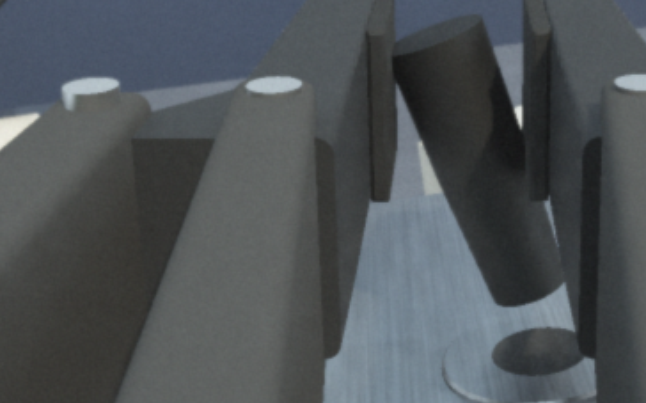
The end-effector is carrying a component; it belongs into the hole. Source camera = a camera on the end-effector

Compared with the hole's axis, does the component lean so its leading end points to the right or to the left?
Right

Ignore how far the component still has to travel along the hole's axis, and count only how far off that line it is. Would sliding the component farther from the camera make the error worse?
Yes

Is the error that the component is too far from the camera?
Yes
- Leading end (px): (529, 286)
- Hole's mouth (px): (540, 350)
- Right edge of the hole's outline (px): (588, 345)
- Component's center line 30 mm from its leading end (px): (444, 65)
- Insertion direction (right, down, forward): [0.14, 0.95, 0.27]
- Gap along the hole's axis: 6.0 mm
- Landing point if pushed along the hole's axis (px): (535, 330)
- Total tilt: 13 deg
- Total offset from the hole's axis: 5.2 mm
